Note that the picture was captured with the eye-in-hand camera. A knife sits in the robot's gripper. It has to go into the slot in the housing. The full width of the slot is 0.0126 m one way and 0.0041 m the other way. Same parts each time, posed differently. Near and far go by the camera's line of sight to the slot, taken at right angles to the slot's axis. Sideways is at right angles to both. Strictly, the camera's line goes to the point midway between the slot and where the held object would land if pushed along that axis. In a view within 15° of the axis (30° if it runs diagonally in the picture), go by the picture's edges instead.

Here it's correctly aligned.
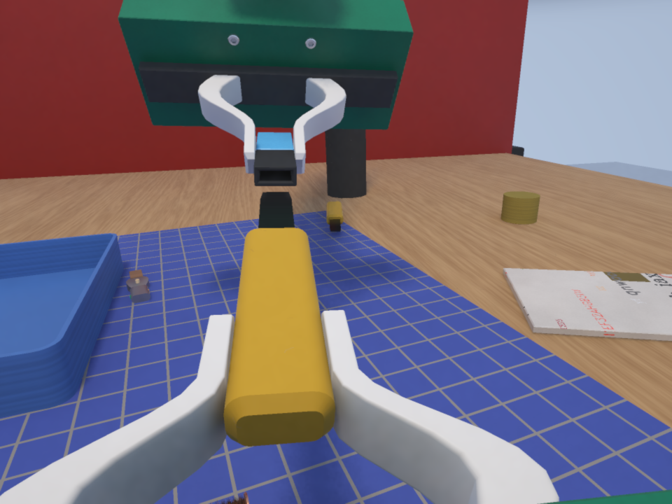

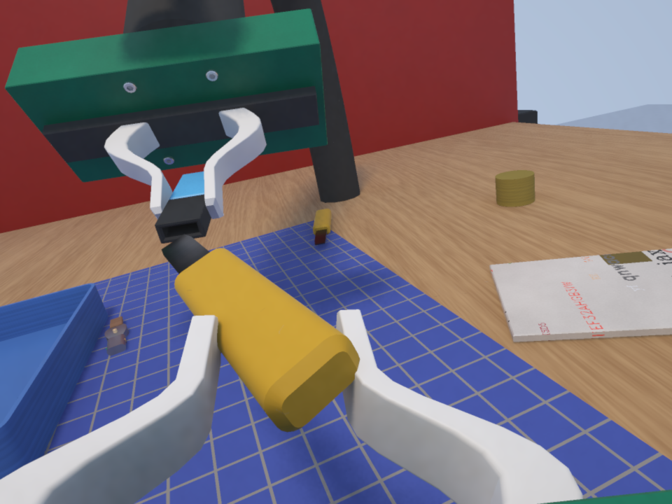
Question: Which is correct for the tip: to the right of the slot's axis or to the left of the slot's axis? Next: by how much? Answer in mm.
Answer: 0.5 mm left

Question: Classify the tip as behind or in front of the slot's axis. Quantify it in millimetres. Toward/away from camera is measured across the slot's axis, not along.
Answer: 0.2 mm in front

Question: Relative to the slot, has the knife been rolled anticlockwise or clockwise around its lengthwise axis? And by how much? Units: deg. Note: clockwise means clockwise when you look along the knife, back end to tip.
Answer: 17.2° anticlockwise

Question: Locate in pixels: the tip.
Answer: (173, 242)

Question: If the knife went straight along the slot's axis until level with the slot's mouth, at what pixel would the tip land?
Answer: (179, 230)

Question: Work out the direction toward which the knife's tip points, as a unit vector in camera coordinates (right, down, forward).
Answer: [-0.53, -0.24, 0.81]

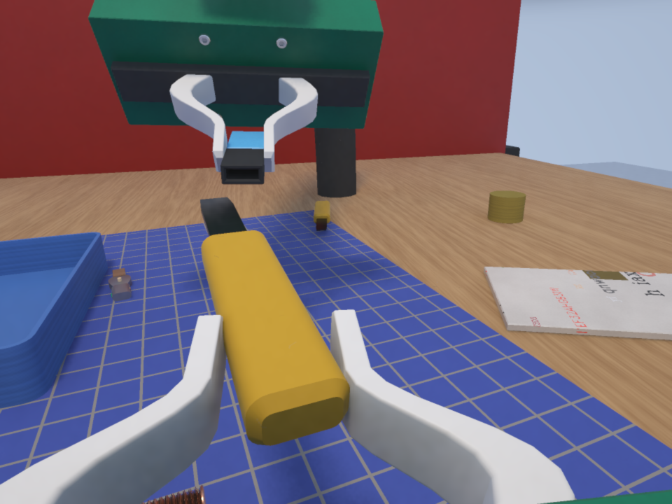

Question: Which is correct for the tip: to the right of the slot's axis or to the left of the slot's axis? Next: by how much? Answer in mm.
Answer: 7.7 mm left

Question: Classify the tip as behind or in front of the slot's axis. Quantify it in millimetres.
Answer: 3.1 mm behind

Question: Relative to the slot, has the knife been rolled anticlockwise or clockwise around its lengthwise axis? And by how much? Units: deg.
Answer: 0.0°

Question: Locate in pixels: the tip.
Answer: (214, 199)

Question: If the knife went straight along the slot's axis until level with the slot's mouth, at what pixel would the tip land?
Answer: (221, 176)

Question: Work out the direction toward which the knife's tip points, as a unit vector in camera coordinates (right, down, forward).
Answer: [-0.37, -0.44, 0.82]
